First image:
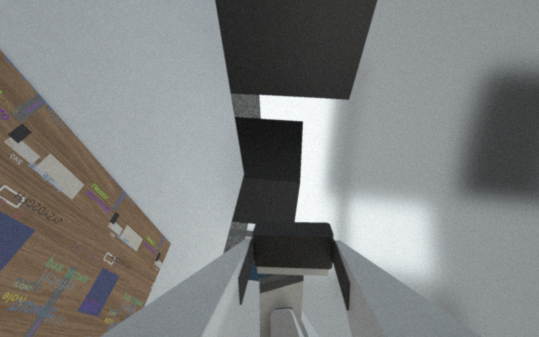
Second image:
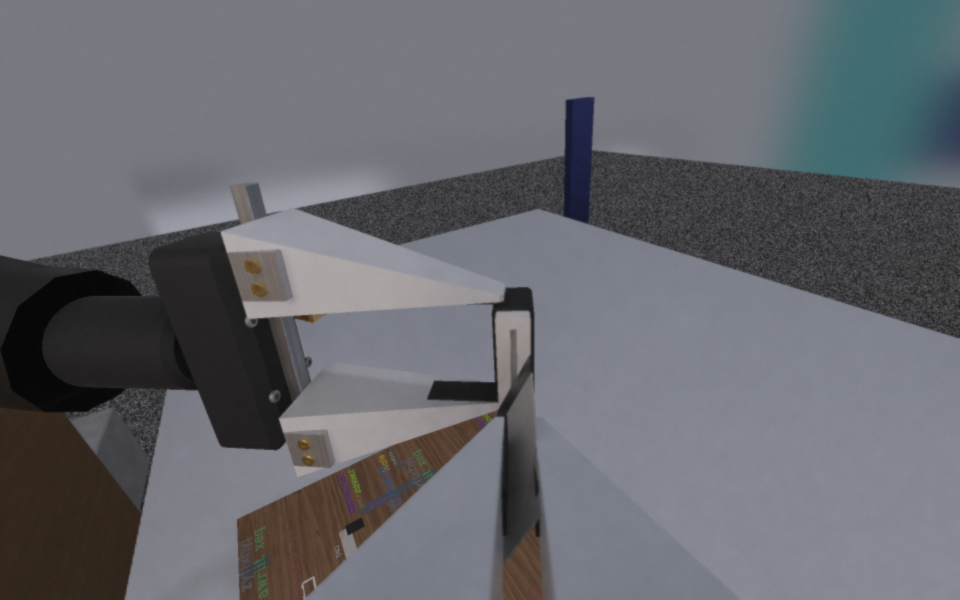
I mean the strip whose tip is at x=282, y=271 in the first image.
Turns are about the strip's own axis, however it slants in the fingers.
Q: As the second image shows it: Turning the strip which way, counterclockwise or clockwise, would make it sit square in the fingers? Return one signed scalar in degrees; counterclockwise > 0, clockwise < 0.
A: 26

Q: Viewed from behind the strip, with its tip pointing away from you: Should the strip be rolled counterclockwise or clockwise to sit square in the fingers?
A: Counterclockwise

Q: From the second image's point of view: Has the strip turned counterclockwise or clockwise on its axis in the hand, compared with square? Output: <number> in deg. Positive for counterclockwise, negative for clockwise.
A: -26
